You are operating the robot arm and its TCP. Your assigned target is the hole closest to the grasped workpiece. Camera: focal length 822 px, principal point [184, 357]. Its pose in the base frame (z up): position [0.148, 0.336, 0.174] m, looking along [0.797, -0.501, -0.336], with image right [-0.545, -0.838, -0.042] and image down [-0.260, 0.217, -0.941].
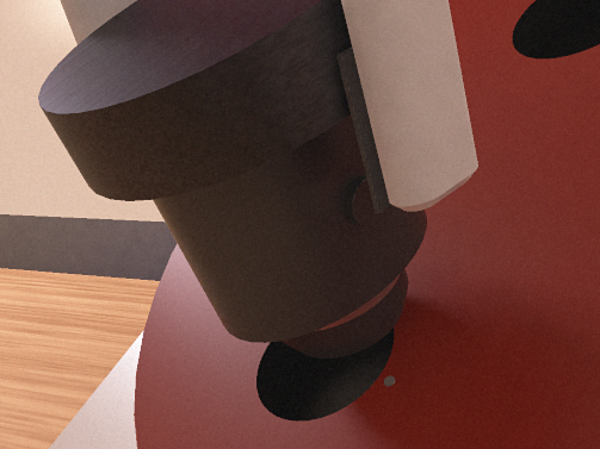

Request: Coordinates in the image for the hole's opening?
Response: [322, 355]
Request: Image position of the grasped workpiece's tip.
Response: [346, 318]
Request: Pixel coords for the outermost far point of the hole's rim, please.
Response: [293, 317]
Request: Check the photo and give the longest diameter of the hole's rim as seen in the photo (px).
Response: 155 px
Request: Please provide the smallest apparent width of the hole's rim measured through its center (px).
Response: 103 px
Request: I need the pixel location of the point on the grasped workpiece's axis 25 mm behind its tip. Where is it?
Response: [298, 212]
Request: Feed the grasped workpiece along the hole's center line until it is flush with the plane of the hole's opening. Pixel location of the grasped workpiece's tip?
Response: [354, 329]
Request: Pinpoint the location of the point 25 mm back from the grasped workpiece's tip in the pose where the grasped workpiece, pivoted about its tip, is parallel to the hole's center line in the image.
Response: [279, 231]
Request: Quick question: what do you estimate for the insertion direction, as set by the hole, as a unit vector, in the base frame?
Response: [0.00, -0.65, -0.76]
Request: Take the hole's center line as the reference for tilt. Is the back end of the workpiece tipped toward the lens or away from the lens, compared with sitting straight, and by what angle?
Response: Away from the lens, 4°
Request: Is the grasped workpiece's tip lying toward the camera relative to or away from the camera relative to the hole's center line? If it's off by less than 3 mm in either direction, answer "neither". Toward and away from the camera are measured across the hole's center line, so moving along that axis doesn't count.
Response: neither
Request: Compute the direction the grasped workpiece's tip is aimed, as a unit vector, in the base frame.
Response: [0.01, -0.48, -0.87]
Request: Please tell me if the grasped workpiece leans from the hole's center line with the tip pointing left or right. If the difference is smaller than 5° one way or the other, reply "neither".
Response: Left
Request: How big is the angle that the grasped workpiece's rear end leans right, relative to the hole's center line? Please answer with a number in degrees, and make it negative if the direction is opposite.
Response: 11
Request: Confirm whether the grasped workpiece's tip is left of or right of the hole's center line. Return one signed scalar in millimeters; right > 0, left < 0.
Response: 8.1
